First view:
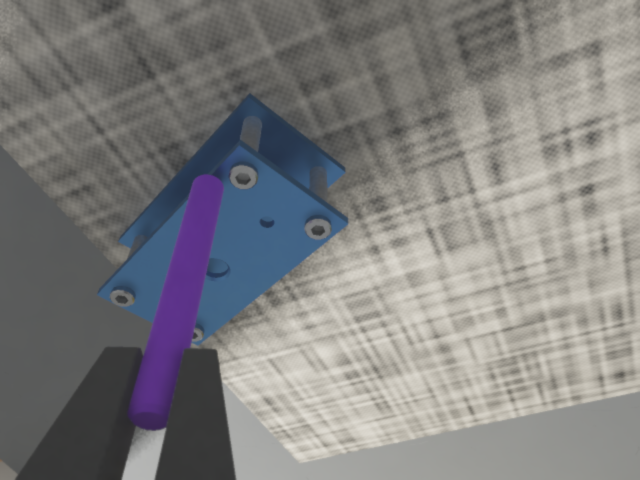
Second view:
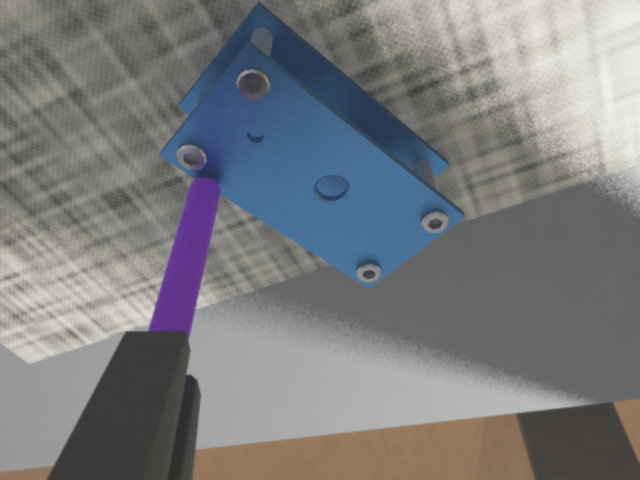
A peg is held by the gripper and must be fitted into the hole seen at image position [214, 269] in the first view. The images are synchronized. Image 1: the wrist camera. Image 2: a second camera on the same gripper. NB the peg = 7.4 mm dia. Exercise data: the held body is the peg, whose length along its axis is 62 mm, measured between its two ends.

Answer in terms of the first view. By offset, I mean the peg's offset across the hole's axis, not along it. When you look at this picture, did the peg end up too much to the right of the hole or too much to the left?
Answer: left
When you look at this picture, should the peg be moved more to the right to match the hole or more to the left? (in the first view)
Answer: right
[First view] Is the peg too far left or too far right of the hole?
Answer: left
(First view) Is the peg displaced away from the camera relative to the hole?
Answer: No
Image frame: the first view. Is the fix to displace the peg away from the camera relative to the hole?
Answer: Yes
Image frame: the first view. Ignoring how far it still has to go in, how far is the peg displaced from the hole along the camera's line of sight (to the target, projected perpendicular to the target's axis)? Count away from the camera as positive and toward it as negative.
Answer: -29.5 mm
